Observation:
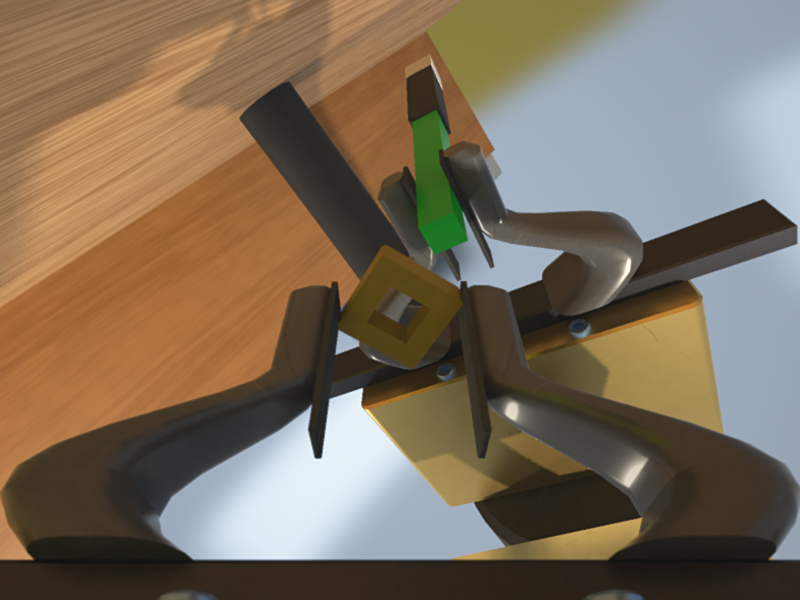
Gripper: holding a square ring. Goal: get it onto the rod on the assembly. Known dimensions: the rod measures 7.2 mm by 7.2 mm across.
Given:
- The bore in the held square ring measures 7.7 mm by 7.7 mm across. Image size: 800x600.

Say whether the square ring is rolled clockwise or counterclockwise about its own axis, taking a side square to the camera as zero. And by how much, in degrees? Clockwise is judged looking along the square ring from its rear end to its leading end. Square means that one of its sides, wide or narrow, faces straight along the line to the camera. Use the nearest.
Clockwise, 27.9°
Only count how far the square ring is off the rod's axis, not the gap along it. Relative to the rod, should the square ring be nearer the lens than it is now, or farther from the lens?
Nearer
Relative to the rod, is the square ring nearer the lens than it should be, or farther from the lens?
Farther
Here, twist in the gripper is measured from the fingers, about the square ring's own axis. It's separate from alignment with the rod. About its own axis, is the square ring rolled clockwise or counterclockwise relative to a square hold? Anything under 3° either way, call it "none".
Clockwise
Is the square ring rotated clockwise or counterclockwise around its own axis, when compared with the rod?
Counterclockwise
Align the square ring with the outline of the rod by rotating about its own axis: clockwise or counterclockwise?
Clockwise
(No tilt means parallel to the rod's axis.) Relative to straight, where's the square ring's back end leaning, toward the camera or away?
It's leaning toward the camera.
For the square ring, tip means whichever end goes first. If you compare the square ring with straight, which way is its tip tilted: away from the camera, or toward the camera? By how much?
Away from the camera, 16.3 degrees
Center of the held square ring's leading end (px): (399, 300)
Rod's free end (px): (443, 234)
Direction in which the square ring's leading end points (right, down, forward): [0.03, -0.44, 0.90]
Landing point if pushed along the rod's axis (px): (399, 251)
